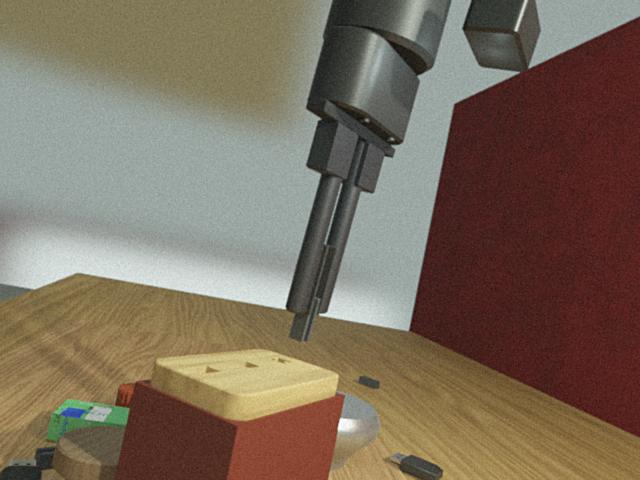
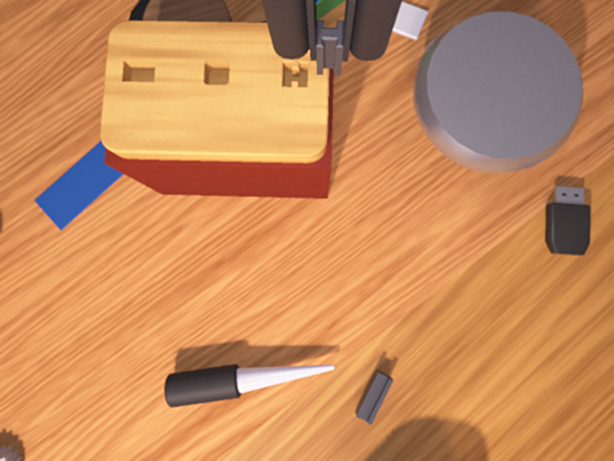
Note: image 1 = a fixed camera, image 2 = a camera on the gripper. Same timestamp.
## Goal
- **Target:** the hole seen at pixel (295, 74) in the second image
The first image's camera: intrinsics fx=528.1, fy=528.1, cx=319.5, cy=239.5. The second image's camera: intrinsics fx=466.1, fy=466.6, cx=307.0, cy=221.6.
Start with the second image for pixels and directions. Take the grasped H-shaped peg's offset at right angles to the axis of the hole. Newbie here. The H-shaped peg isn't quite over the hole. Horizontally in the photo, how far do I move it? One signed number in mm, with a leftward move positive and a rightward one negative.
+12 mm

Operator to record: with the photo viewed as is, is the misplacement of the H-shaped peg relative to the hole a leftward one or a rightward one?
Rightward

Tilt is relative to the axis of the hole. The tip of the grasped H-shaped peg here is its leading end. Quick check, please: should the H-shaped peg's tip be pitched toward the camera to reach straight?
Yes

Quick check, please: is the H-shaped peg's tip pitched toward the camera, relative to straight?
No

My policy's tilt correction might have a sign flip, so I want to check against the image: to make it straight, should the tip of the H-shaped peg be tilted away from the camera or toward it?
The tip should be tilted toward the camera.

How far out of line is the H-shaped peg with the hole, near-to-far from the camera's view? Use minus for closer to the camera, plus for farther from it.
-2 mm

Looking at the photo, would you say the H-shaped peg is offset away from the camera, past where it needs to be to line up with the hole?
No
